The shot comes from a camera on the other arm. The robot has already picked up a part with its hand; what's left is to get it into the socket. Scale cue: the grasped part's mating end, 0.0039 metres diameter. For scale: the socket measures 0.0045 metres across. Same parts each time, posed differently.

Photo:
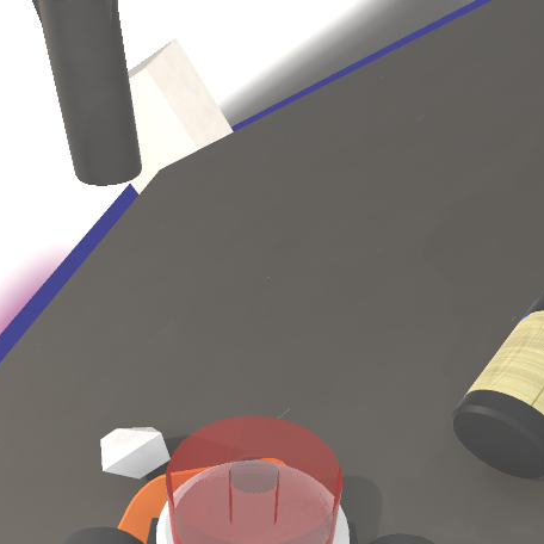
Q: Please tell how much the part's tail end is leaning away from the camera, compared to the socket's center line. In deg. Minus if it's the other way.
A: -1
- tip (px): [109, 173]
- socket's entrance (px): [254, 473]
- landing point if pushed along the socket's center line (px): [151, 474]

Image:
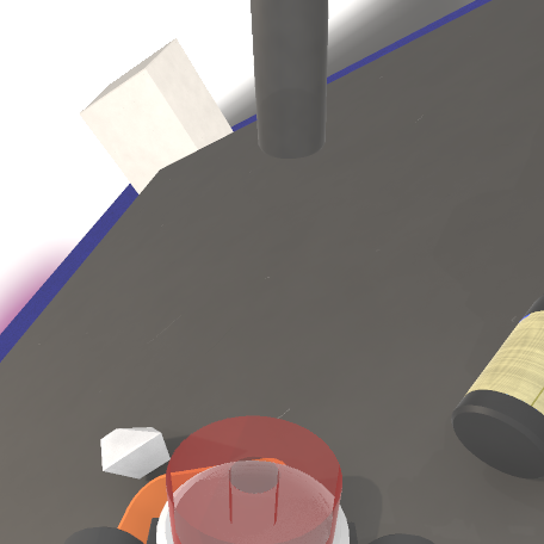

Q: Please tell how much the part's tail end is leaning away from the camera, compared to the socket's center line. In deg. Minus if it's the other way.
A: -6

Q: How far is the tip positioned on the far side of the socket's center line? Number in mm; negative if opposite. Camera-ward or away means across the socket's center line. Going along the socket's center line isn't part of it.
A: +1
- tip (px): [291, 144]
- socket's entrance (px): [254, 473]
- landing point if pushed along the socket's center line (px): [274, 469]

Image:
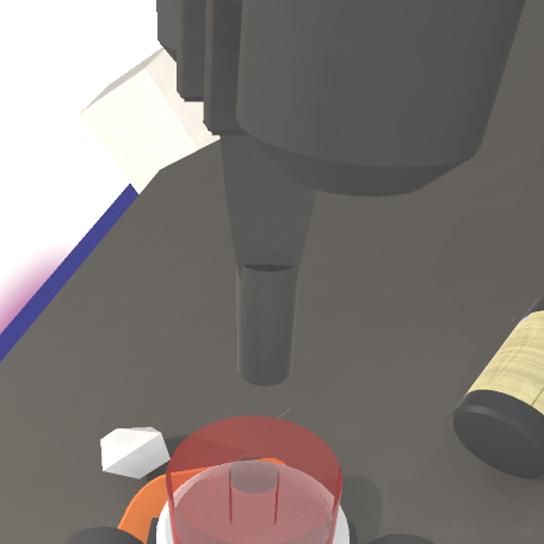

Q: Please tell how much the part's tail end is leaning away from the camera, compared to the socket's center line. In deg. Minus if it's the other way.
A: 0

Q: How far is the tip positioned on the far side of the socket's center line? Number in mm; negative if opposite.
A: -2
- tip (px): [264, 370]
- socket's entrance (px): [254, 473]
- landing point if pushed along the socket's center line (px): [260, 488]
